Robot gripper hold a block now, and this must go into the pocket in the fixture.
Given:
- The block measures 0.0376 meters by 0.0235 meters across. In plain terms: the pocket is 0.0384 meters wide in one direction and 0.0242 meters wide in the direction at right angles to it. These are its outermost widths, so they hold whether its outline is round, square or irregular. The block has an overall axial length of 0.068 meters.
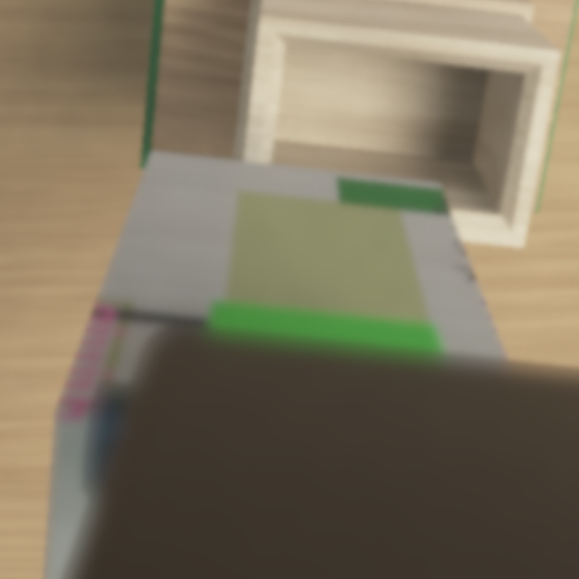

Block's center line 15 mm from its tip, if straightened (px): (285, 295)
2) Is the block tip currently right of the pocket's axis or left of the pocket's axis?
Left
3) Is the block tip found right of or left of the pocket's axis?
Left
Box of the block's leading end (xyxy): [137, 149, 439, 344]
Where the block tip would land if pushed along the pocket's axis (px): (286, 170)
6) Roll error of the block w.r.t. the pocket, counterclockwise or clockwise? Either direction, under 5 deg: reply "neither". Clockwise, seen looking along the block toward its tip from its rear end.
neither
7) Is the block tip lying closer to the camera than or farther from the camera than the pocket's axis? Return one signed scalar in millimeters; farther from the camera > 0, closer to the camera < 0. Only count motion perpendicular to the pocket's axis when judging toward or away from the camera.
3.2
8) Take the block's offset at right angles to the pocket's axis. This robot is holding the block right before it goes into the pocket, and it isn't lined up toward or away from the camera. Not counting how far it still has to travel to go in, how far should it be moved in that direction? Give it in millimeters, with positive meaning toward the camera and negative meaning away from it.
+3.2 mm
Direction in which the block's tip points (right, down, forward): [-0.02, -0.29, 0.96]
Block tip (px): (285, 249)
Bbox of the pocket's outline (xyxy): [267, 46, 528, 219]
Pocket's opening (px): (396, 135)
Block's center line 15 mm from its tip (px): (285, 295)
